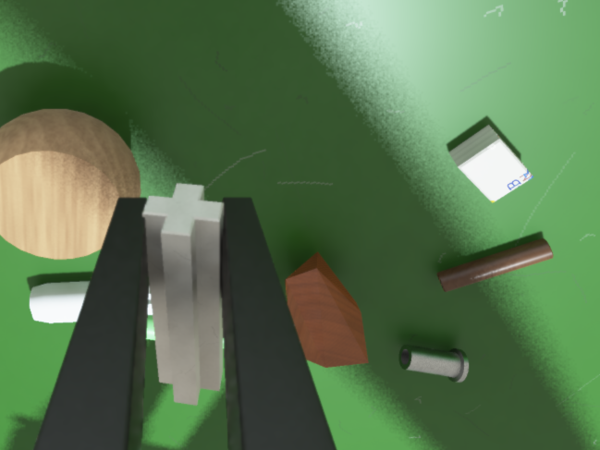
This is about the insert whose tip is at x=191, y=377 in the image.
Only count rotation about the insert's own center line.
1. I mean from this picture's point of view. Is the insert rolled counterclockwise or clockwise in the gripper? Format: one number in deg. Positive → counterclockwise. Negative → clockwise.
-11
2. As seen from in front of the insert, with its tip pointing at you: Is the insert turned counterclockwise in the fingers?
Yes
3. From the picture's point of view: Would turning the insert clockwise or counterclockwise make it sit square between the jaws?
Counterclockwise
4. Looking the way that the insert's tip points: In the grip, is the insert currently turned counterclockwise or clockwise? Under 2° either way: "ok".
Clockwise
